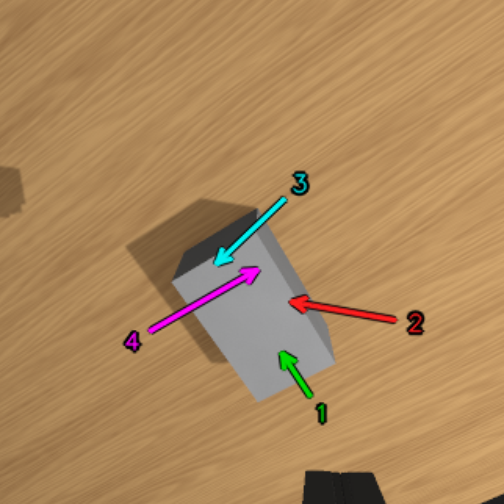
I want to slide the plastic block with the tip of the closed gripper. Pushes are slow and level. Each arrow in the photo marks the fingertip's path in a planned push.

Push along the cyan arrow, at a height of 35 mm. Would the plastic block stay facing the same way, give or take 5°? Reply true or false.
false
